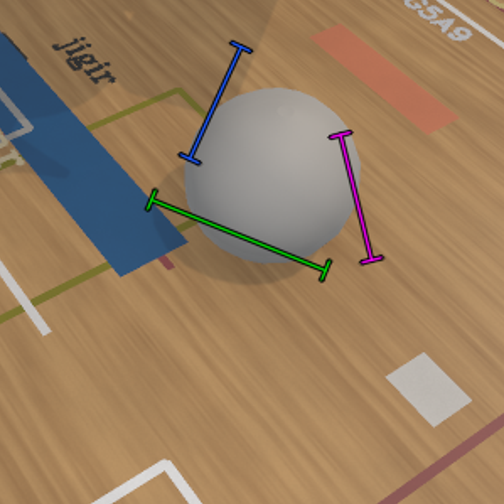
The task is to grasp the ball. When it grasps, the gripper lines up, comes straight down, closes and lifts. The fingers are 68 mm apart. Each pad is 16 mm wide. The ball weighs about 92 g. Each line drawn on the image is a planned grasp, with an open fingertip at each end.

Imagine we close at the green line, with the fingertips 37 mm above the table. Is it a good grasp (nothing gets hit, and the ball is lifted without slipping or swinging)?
No.
